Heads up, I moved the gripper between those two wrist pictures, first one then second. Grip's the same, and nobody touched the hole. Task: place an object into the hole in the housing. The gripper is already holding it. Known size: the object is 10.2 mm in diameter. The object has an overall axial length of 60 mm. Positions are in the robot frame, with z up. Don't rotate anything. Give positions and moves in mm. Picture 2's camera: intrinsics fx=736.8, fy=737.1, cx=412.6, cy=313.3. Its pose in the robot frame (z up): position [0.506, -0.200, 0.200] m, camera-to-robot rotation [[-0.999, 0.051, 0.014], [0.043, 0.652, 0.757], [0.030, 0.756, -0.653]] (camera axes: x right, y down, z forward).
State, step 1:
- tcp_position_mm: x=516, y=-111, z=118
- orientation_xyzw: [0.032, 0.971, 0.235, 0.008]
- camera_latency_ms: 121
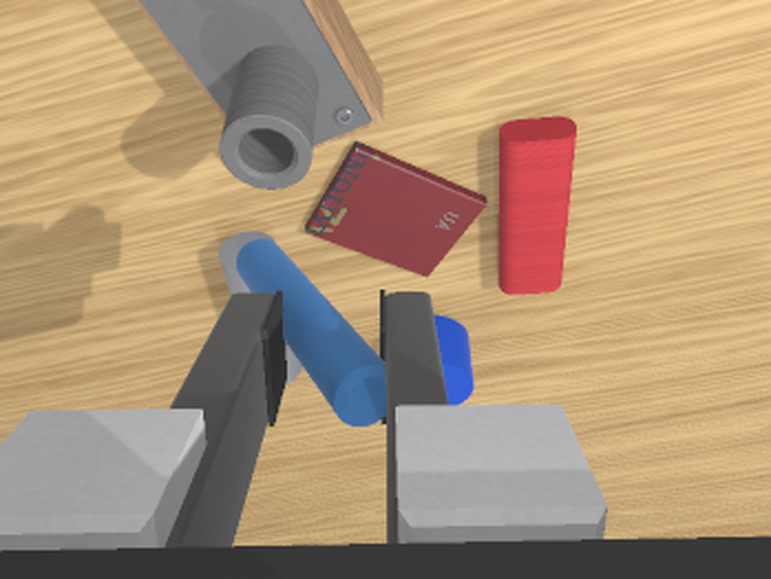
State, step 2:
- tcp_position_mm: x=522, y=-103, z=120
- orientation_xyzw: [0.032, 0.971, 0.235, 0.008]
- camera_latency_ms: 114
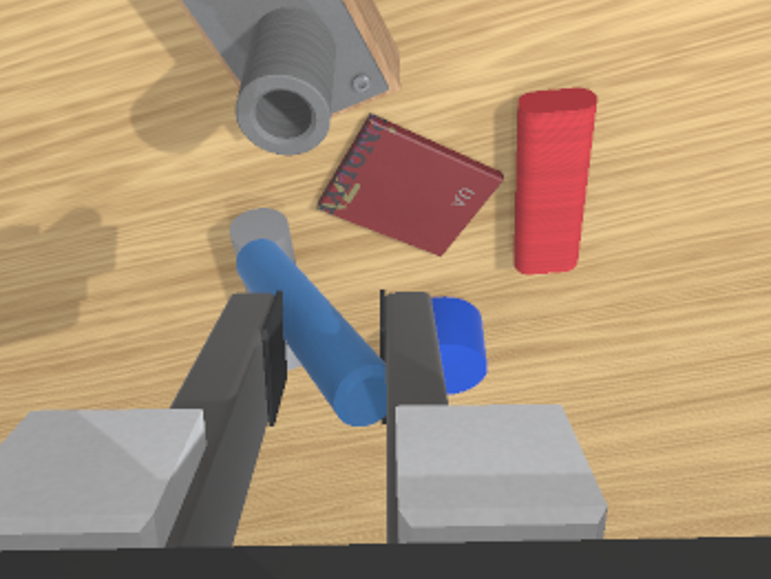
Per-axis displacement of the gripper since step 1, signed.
x=6, y=8, z=2
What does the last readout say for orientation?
[0.032, 0.971, 0.235, 0.008]
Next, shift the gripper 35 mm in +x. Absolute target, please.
x=557, y=-103, z=120
